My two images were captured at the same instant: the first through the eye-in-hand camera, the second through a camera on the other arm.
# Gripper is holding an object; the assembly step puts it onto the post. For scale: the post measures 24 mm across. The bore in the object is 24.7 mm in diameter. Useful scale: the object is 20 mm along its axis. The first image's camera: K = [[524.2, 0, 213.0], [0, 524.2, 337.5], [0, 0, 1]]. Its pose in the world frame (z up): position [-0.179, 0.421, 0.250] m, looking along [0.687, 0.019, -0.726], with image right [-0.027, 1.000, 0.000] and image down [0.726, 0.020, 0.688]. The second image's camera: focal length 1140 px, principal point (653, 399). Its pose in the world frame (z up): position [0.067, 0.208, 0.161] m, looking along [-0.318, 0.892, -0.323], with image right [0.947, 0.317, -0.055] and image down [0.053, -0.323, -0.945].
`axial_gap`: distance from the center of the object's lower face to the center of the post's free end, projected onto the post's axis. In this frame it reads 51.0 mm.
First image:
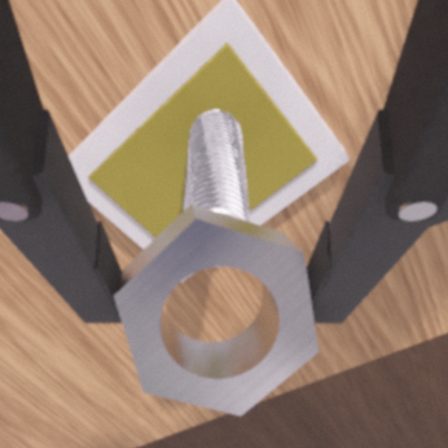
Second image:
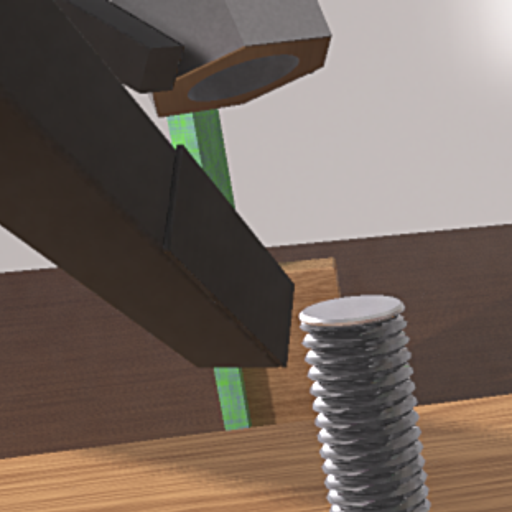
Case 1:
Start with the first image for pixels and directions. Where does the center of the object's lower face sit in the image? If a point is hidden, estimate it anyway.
(212, 295)
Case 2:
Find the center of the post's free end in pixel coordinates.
(216, 240)
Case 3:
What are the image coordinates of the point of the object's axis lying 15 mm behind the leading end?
(217, 316)
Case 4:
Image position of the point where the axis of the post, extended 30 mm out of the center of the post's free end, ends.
(216, 297)
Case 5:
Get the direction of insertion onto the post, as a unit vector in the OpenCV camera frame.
[0.00, -0.69, 0.73]
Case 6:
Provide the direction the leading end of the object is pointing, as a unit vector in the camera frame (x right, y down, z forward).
[-0.08, -0.38, 0.92]
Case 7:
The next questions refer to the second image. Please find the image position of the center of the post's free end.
(351, 307)
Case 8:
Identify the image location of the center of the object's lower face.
(244, 78)
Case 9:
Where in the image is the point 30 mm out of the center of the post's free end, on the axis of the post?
(332, 174)
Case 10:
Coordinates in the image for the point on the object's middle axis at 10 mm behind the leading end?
(224, 34)
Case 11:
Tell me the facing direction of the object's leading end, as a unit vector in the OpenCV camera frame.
[0.37, 0.92, 0.12]
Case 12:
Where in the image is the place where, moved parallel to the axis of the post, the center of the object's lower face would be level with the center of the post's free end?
(281, 306)
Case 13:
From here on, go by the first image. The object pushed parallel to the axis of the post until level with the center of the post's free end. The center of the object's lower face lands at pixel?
(212, 192)
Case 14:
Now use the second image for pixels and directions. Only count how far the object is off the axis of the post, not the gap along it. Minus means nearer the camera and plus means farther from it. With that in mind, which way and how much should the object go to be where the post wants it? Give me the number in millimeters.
-8.9 mm
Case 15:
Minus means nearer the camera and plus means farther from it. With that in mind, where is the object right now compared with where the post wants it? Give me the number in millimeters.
+8.9 mm
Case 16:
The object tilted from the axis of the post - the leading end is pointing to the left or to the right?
Right
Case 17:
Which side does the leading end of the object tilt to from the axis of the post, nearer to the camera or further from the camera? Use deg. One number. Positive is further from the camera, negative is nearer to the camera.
-16
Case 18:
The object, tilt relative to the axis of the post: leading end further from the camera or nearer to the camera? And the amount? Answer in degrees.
16 degrees nearer
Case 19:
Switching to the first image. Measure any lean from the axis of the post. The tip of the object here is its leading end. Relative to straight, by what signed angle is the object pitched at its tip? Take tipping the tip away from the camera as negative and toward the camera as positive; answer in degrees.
-21°
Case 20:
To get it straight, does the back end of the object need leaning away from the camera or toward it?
Away from the camera
